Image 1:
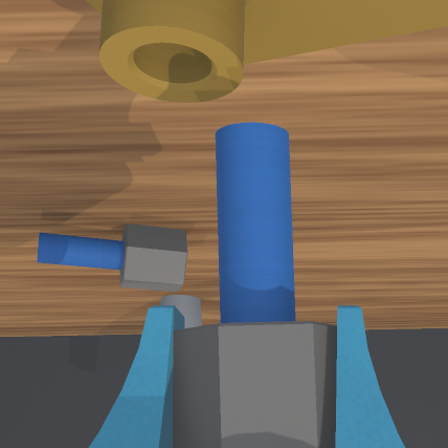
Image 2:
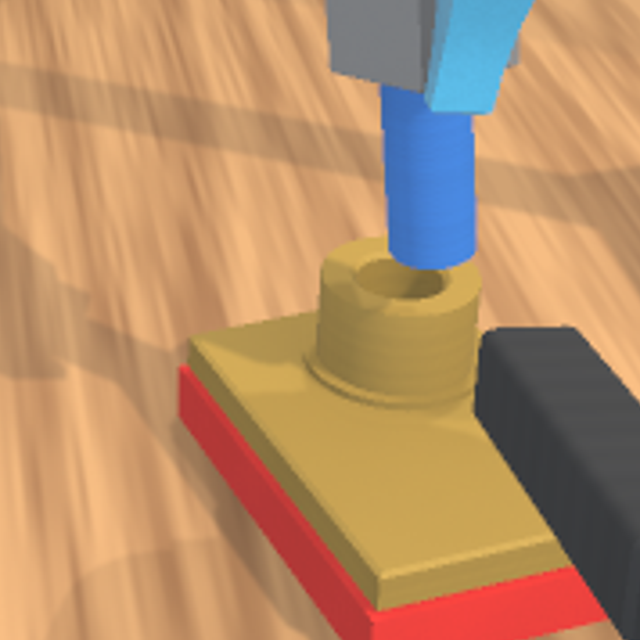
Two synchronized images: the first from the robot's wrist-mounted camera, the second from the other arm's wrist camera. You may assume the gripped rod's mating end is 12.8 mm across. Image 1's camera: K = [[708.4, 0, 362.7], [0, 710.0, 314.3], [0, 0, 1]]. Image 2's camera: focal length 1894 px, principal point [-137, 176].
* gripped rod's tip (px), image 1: [252, 135]
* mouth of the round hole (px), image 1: [173, 67]
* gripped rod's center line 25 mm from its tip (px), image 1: [256, 277]
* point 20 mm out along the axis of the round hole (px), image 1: [168, 172]
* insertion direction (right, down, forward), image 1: [-0.02, -0.98, 0.21]
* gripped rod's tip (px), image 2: [432, 246]
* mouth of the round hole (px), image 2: [400, 274]
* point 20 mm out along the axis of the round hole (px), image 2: [410, 164]
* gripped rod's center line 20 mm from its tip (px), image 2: [427, 130]
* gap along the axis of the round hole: 13.6 mm
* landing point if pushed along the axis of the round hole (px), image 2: [425, 323]
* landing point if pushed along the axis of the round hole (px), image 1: [253, 65]
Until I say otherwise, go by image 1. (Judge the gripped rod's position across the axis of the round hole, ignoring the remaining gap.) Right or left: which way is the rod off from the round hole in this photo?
It's off to the right.
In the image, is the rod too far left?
No
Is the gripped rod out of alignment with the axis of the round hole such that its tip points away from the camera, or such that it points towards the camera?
towards
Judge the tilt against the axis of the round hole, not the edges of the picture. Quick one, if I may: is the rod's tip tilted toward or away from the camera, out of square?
Toward
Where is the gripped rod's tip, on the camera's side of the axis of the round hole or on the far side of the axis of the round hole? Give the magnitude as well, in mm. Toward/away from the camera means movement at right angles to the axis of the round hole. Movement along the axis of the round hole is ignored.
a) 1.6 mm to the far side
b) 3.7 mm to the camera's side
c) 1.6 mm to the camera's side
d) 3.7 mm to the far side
b
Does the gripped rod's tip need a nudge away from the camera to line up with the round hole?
yes
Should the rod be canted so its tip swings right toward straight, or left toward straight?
Right
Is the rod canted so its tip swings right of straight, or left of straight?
Left
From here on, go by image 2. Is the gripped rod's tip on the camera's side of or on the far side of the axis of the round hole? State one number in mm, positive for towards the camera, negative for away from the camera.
13.9
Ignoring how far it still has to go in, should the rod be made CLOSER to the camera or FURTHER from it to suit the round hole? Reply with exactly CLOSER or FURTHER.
FURTHER
